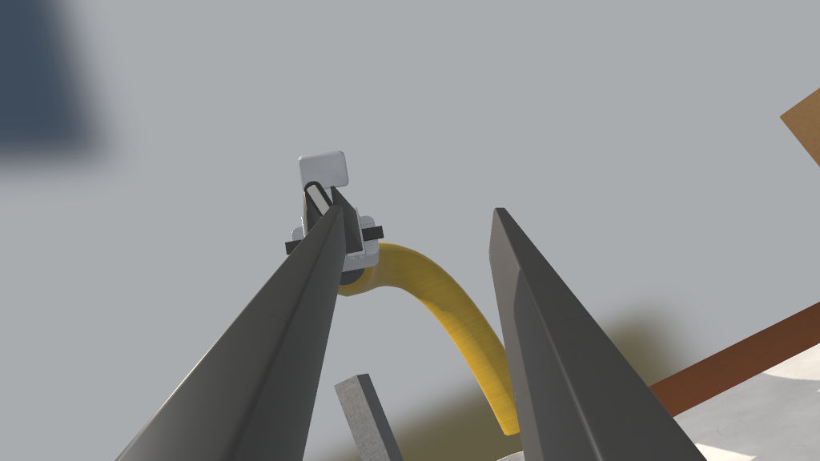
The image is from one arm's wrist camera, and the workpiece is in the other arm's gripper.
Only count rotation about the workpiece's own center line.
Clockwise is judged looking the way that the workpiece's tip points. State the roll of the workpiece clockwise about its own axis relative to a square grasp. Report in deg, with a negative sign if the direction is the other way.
22
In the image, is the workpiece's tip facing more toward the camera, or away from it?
Toward
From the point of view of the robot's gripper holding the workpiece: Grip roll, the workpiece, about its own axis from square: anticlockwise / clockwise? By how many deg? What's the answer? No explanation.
22° clockwise
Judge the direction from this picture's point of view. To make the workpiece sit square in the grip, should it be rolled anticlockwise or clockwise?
Clockwise
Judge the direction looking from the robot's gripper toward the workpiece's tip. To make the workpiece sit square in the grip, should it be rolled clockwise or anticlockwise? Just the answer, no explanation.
Anticlockwise
